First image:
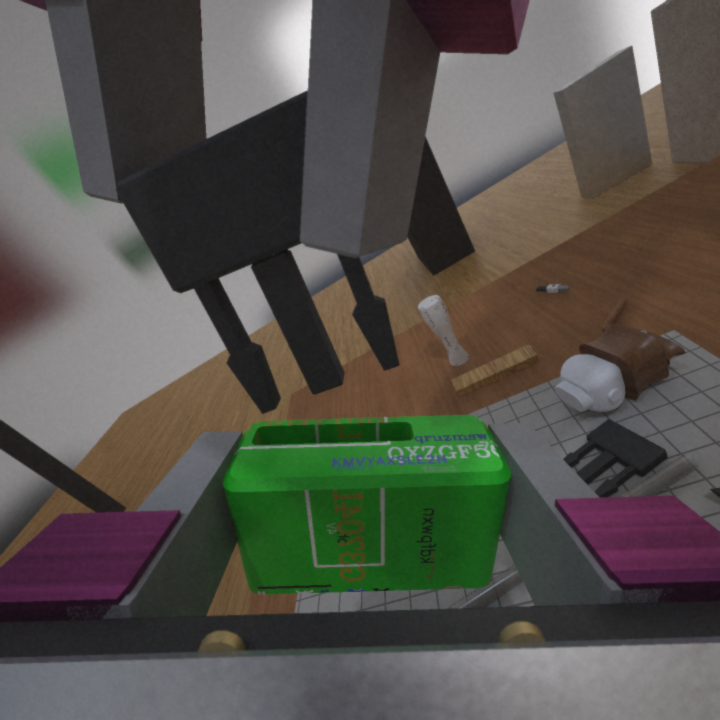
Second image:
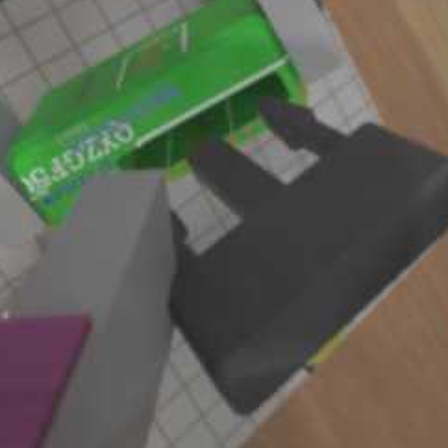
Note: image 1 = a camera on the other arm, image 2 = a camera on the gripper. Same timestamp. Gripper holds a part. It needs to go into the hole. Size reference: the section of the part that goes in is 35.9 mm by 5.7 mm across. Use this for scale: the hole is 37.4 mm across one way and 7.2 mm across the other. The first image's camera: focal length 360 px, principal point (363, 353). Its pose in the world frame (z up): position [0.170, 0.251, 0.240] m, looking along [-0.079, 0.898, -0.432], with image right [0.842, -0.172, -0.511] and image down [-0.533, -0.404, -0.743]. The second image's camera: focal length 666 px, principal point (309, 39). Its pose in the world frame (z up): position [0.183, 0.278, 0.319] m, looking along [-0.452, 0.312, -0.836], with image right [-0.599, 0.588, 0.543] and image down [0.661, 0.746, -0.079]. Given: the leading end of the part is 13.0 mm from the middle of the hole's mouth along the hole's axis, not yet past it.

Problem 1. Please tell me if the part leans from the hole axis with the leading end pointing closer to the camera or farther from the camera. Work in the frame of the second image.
farther

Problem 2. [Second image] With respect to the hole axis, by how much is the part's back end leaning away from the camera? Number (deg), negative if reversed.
-4

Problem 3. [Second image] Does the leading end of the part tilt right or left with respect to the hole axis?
left

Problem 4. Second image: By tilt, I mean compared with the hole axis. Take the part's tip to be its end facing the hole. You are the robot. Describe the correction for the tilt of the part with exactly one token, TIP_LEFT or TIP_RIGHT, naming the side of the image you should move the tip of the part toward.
TIP_RIGHT

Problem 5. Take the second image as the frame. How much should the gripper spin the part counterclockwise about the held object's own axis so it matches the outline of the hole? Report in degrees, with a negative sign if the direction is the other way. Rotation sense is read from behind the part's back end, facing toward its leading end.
1

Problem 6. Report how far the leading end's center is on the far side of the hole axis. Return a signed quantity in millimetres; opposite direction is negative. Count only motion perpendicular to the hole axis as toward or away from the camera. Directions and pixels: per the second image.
0.0

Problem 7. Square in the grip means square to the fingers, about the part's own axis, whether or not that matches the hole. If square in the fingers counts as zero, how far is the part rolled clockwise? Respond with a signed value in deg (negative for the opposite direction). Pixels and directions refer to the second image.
-26
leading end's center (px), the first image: (329, 385)
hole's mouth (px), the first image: (333, 433)
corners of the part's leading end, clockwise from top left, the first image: (268, 402), (397, 356), (399, 365), (261, 414)
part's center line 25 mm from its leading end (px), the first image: (280, 278)
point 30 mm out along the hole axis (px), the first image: (324, 311)
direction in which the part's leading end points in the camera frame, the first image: [0.36, 0.88, 0.31]
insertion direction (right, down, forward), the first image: [0.03, 0.91, 0.41]
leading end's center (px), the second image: (206, 156)
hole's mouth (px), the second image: (204, 129)
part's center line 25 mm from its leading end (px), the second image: (266, 205)
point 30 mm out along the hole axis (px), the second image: (209, 201)
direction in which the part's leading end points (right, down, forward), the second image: [-0.50, -0.15, 0.85]
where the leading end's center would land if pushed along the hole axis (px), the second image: (204, 129)
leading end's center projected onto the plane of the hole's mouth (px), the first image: (333, 433)

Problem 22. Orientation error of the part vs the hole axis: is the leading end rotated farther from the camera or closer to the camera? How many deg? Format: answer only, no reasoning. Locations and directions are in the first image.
7° closer
